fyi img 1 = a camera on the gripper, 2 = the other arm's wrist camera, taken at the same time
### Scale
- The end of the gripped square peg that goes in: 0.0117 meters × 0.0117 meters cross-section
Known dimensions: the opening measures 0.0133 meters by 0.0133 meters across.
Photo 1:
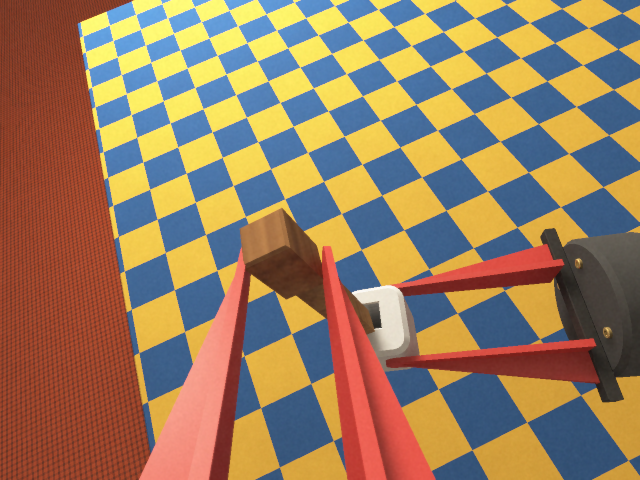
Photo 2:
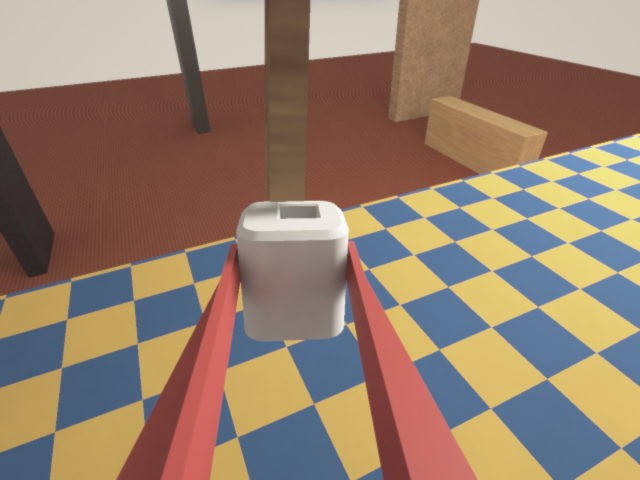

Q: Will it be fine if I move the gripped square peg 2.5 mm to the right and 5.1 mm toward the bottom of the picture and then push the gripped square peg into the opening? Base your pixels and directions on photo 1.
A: No. That move goes the wrong way. Tilt the gripped square peg's rear end 5 deg to the right, pivoting on its leading end. Roll it 12 deg clockwise, as seen from its rear end. Shift the gripped square peg 2.5 mm to the right and 5.1 mm toward the top of the picture. Then guide it straight in.

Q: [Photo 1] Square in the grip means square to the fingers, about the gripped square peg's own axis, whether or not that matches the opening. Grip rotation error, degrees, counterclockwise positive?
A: +10°

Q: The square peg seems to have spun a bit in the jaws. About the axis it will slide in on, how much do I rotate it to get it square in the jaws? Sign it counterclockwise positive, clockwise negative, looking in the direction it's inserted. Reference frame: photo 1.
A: -10°

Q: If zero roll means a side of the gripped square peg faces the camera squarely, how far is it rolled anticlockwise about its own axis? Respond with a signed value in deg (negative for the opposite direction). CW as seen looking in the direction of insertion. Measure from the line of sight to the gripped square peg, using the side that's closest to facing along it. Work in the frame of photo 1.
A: -30

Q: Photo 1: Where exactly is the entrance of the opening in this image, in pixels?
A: (367, 316)

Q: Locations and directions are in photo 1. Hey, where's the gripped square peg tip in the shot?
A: (361, 324)

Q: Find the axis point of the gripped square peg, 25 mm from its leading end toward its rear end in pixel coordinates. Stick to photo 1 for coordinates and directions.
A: (342, 308)

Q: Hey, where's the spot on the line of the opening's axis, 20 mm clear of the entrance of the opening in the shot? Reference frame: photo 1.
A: (357, 304)

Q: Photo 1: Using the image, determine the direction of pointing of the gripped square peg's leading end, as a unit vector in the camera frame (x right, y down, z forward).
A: [0.42, 0.47, 0.78]

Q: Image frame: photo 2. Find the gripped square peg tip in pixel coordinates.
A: (284, 197)

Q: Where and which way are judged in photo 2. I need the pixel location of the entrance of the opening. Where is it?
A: (298, 210)

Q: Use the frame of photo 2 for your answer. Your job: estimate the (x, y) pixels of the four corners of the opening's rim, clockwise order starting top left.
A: (279, 204), (316, 204), (318, 217), (279, 218)

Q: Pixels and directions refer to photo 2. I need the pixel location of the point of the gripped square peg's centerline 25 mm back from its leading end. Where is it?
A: (285, 123)

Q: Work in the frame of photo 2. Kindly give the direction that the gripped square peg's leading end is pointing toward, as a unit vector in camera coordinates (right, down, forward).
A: [-0.05, 0.94, 0.34]

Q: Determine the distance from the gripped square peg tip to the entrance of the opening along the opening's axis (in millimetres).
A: 4.0

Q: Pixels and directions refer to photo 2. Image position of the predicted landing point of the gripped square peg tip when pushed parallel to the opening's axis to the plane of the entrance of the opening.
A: (284, 208)

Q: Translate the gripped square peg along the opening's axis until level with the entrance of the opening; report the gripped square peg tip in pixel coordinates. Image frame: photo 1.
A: (363, 326)

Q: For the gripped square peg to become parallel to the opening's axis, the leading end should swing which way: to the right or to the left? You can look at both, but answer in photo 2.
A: right

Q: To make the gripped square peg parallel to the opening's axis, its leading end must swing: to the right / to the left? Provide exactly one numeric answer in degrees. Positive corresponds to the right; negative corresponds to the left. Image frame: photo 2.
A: 2

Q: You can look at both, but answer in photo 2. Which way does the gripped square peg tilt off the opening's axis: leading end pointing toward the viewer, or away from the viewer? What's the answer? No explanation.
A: toward

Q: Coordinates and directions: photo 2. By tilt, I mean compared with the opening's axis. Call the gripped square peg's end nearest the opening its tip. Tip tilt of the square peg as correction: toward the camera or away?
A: As correction, the tip should be tilted 5° away from the camera.
